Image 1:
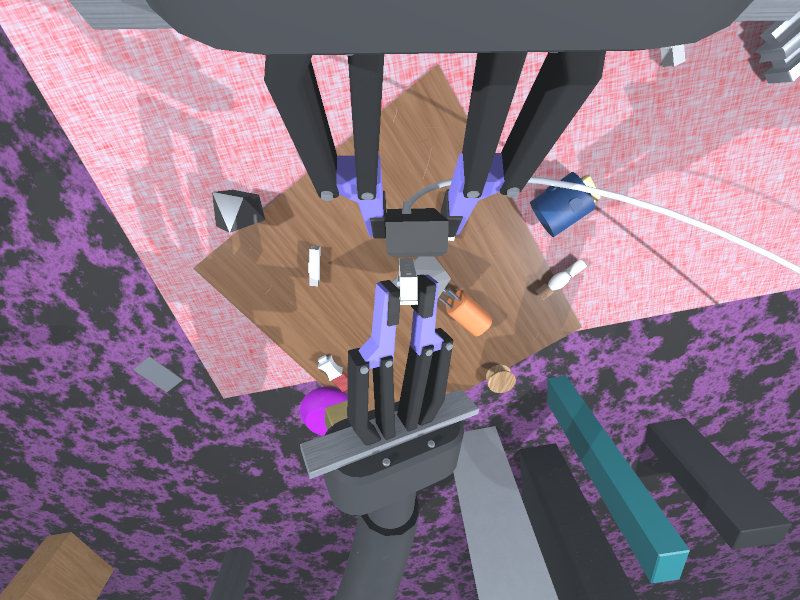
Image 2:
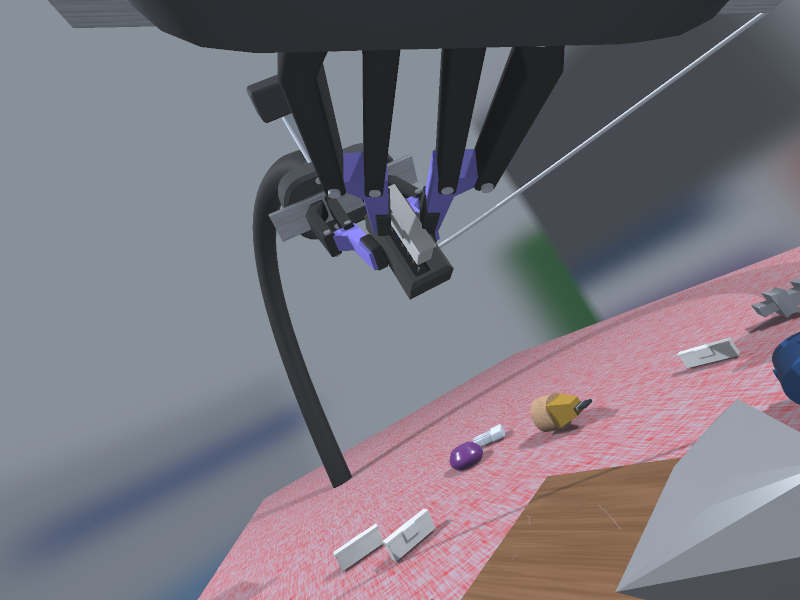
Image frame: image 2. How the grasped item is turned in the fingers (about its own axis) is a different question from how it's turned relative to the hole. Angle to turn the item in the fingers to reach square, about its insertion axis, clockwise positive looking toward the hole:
+26°
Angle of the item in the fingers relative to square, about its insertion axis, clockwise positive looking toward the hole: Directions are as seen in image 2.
-26°
